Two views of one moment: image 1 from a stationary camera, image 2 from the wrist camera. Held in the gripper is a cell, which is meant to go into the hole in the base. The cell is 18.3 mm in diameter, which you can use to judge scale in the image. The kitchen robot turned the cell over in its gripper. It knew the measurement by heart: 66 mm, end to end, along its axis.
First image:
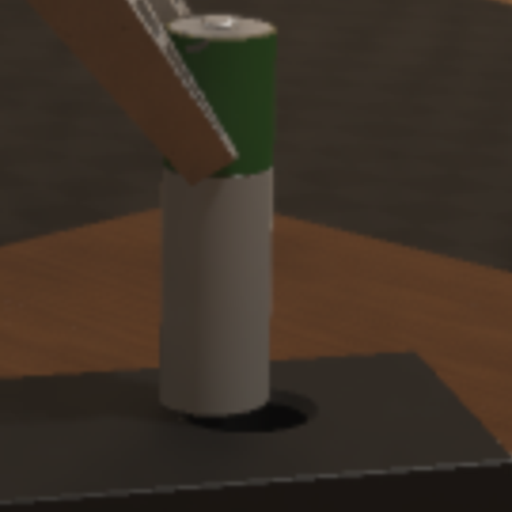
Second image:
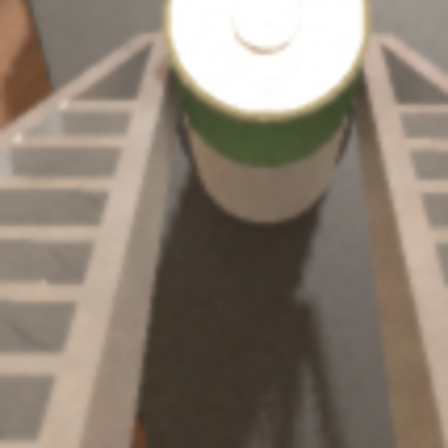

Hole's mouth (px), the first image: (248, 409)
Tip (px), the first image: (214, 399)
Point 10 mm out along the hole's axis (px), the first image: (249, 353)
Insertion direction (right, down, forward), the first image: [-0.06, 0.97, 0.22]
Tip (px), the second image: (265, 153)
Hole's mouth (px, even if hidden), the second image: (264, 113)
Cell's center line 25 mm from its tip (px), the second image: (266, 113)
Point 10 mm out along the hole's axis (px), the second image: (264, 96)
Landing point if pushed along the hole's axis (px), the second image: (265, 155)
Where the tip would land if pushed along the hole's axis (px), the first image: (213, 409)
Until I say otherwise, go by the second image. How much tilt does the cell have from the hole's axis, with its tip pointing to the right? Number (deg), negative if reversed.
0
